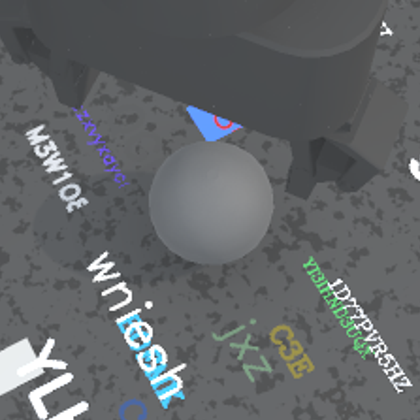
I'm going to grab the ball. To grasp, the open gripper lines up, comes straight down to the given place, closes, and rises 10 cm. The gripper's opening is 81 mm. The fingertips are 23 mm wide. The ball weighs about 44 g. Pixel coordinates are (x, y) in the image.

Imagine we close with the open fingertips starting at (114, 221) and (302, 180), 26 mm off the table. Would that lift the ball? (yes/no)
yes
